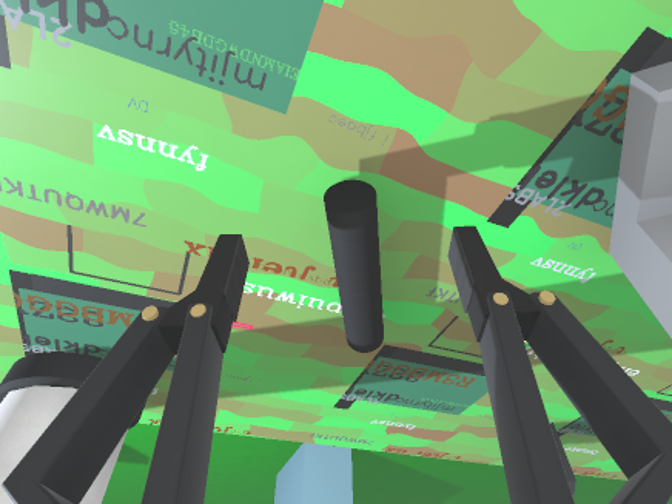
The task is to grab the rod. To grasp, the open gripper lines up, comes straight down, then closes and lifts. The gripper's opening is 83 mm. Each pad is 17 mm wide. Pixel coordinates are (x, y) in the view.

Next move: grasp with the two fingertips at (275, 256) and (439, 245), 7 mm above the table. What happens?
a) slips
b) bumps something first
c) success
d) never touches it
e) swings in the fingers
c
